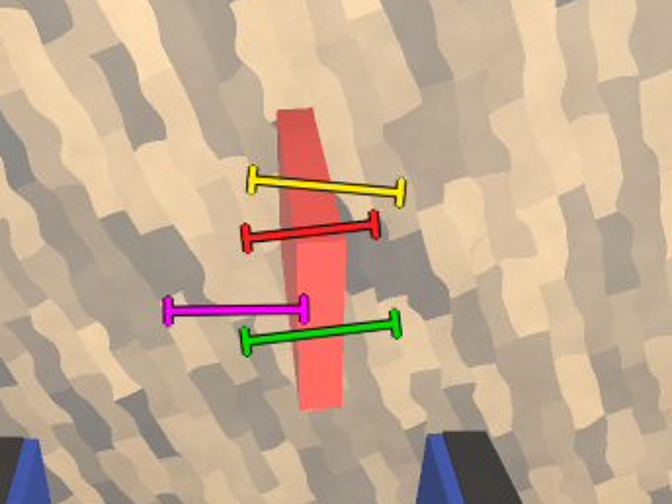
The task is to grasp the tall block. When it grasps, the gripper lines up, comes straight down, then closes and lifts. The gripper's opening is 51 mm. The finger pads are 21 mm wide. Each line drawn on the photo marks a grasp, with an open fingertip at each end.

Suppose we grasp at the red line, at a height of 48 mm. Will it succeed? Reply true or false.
true
